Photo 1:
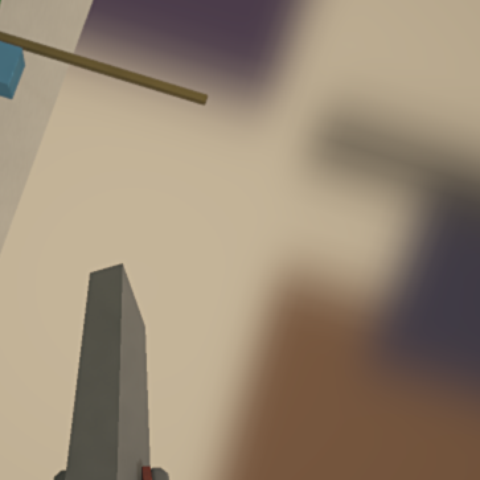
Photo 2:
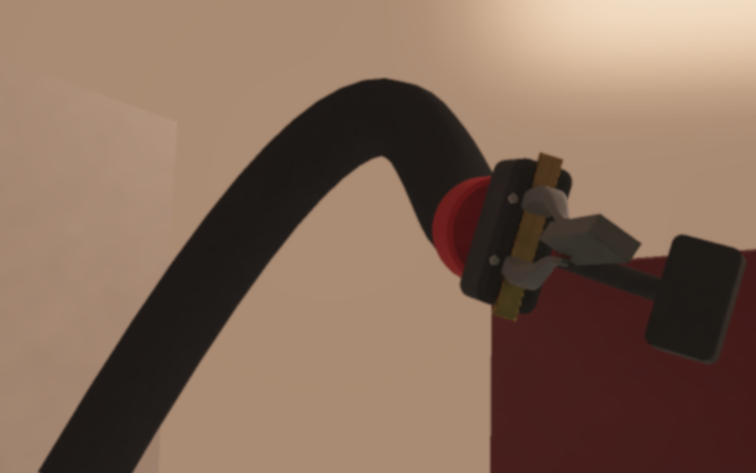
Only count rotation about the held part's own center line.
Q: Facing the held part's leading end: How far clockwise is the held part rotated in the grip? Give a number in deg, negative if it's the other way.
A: 19
